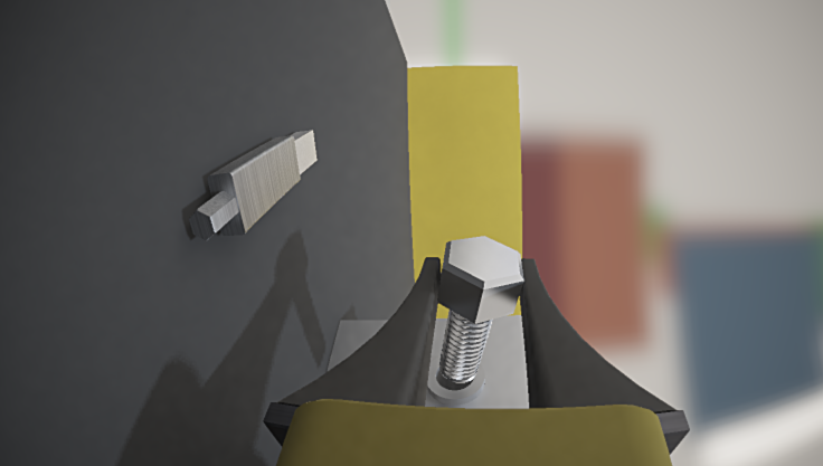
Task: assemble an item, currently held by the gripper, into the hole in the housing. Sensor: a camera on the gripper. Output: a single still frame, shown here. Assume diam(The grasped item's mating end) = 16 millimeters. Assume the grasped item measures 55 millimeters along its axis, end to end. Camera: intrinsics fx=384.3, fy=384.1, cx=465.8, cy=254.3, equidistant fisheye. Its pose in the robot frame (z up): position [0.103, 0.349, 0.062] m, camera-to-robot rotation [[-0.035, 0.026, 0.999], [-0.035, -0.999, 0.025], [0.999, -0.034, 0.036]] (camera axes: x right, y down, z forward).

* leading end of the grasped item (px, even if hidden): [458, 368]
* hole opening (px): [454, 375]
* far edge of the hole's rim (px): [454, 360]
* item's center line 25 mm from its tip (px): [468, 325]
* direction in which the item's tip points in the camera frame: [-0.16, 0.82, 0.55]
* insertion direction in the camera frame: [0.01, 0.82, 0.57]
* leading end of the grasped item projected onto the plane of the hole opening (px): [458, 384]
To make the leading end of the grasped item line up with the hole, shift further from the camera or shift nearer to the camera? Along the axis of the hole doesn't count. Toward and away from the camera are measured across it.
further
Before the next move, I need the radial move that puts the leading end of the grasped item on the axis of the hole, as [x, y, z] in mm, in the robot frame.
[4.4, 3.2, -1.4]
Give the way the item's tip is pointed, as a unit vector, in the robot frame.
[0.58, -0.80, -0.17]
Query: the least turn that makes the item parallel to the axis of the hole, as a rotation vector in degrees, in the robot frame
[-8, -6, 0]
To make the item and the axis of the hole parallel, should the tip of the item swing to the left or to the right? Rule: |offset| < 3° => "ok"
right
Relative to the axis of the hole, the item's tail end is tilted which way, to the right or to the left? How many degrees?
10° right
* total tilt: 10°
